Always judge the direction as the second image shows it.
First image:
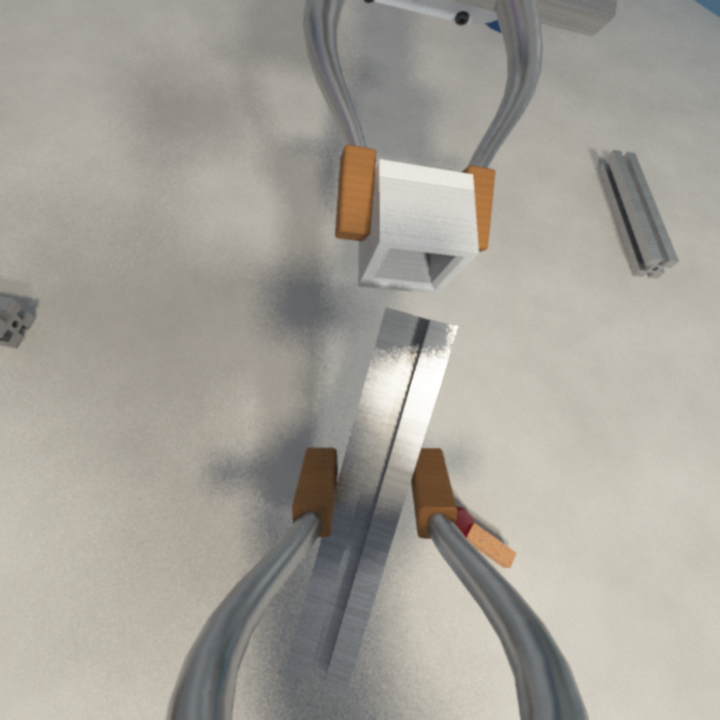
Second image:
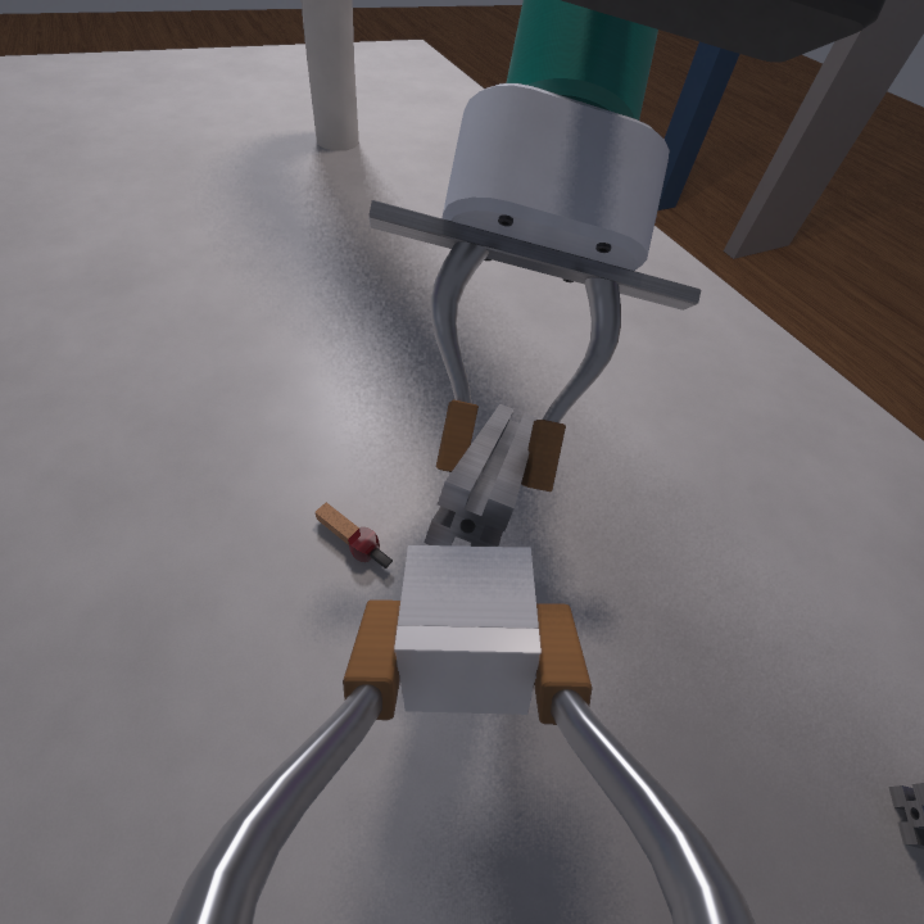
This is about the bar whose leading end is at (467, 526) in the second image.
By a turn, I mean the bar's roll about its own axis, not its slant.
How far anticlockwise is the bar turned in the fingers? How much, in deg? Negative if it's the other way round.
-4.9
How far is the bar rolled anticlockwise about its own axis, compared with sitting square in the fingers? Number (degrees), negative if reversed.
-4.9
